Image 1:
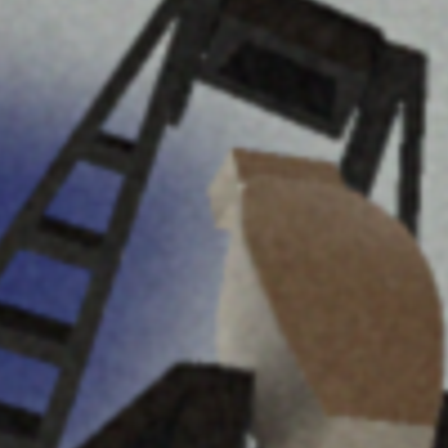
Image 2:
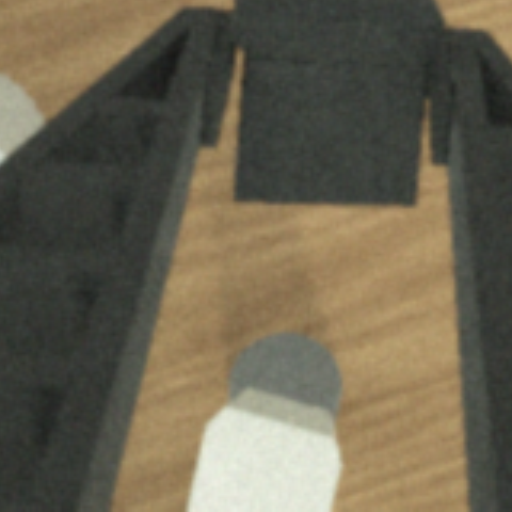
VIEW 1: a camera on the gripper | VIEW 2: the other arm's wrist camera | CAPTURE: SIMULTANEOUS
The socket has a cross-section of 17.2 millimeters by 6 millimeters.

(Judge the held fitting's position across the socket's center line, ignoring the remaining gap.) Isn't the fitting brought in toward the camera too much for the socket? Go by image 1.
No

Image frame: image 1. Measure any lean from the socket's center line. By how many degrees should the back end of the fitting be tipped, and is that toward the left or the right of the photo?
8°, toward the left.

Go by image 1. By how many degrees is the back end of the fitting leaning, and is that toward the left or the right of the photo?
8°, toward the right.

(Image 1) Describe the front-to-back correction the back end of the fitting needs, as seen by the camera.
Leaning away from the camera

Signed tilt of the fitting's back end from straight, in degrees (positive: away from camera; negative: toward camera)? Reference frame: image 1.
-5°

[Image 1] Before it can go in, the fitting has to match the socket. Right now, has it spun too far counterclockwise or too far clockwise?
counterclockwise

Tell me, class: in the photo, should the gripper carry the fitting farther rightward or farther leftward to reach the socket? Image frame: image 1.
It should carry it farther leftward.

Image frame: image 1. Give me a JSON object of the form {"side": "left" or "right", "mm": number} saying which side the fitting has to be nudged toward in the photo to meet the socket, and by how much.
{"side": "left", "mm": 2.5}

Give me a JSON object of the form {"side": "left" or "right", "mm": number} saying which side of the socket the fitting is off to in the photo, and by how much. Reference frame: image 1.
{"side": "right", "mm": 2.5}
